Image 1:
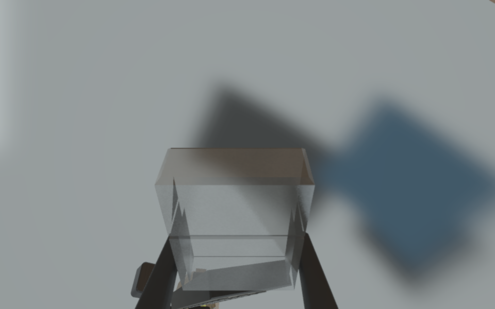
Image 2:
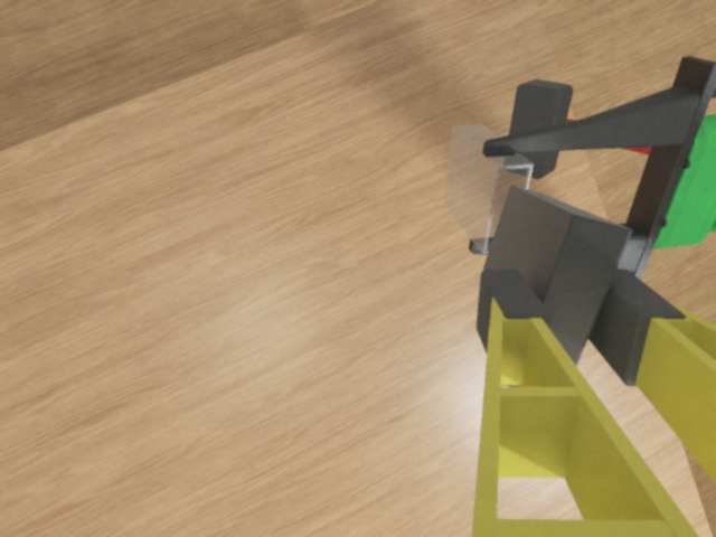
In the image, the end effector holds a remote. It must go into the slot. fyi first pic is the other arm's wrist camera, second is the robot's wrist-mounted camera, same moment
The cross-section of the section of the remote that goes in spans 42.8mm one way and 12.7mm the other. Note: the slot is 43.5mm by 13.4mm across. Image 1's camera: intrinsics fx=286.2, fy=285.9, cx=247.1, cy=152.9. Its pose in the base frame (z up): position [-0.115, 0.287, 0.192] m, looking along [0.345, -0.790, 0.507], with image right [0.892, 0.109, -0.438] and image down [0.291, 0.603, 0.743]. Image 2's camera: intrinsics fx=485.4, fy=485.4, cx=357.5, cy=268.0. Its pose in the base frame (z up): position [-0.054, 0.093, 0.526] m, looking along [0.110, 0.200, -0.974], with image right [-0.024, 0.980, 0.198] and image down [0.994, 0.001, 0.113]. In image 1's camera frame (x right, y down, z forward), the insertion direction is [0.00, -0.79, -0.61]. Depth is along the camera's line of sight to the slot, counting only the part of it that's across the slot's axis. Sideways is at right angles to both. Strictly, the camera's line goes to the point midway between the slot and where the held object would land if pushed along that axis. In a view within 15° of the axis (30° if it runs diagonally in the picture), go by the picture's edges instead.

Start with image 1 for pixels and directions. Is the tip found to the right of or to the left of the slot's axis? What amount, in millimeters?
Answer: right, 6 mm
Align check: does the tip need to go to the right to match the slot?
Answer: no
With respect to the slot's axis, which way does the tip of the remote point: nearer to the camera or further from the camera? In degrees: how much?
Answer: nearer, 22°
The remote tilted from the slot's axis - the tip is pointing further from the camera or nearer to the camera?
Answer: nearer
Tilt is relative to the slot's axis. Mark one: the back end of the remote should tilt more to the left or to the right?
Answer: right
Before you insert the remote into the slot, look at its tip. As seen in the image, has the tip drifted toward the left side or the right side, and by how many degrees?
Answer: The right side, 20 degrees
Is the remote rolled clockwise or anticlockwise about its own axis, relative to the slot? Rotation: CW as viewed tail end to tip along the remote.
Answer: clockwise
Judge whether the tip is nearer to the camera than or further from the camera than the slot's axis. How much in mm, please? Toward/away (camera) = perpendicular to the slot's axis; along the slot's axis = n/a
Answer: further, 2 mm
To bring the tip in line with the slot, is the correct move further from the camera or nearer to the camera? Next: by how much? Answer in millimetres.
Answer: nearer, 2 mm
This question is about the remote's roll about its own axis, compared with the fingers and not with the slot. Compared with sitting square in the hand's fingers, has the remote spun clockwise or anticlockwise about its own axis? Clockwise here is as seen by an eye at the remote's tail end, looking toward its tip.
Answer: clockwise
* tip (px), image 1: (251,277)
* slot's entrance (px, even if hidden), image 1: (239,271)
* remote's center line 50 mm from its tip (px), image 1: (223,287)
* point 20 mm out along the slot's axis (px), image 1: (239,292)
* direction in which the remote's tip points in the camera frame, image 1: [0.35, -0.48, -0.81]
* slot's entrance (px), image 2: (506,211)
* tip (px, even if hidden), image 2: (509,230)
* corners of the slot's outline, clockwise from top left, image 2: (501,171), (527,169), (511,248), (487,250)
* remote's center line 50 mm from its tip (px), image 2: (521,248)
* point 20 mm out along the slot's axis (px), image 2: (524,230)
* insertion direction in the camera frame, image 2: [-0.17, -0.54, 0.83]
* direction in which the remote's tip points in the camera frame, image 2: [0.20, -0.21, 0.96]
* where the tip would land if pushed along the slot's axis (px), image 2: (501,222)
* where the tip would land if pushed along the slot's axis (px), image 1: (251,267)
